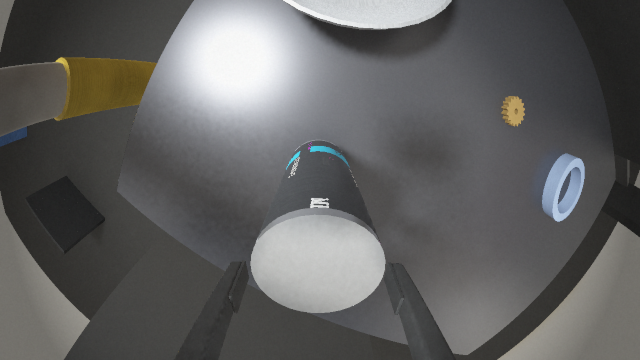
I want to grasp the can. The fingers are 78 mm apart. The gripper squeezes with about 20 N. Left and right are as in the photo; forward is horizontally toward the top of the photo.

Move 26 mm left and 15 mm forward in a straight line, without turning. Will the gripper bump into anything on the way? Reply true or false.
true
